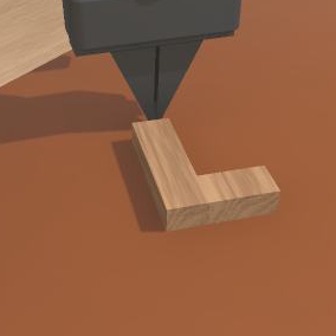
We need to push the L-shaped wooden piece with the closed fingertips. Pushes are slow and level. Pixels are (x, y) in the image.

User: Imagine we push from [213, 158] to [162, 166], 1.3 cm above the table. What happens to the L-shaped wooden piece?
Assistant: It slides, and turns counterclockwise by about 15° (seen from above).
